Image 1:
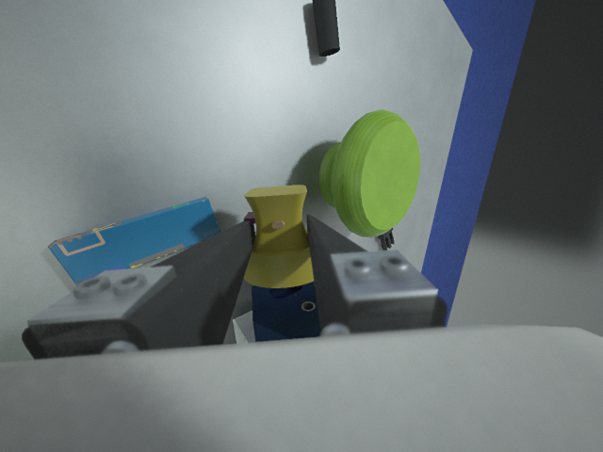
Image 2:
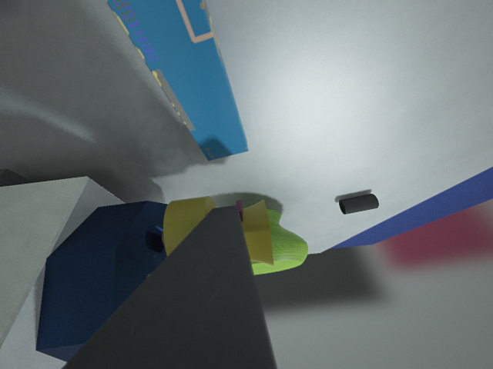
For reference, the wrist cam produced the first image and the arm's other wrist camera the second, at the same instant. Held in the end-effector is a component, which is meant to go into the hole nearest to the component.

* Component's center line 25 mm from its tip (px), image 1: [283, 249]
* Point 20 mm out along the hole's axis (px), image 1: [285, 264]
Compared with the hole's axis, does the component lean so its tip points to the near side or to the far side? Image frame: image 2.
Far side
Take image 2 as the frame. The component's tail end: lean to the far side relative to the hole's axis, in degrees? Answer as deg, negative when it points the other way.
-3
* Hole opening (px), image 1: [286, 288]
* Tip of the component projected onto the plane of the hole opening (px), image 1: [287, 293]
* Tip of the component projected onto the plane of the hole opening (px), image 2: [153, 245]
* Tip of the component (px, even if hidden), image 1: [286, 281]
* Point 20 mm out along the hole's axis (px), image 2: [186, 235]
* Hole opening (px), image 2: [157, 238]
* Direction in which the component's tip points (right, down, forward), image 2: [-0.99, 0.13, 0.03]
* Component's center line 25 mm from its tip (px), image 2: [206, 238]
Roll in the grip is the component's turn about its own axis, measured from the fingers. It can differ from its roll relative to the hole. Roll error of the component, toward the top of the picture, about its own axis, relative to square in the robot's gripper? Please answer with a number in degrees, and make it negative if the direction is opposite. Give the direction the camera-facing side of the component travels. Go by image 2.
0
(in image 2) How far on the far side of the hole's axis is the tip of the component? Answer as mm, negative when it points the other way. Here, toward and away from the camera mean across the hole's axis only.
-5
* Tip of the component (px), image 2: [168, 243]
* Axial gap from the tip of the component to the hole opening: 10 mm
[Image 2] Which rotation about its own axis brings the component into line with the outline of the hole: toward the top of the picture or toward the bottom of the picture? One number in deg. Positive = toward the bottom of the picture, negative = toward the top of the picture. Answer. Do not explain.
35
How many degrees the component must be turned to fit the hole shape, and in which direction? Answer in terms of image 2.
35° counterclockwise
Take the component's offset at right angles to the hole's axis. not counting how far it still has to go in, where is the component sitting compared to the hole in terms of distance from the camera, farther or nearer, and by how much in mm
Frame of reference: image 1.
nearer, 6 mm
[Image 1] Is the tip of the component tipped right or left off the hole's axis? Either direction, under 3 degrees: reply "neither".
neither
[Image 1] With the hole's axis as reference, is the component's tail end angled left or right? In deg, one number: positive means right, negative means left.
-1
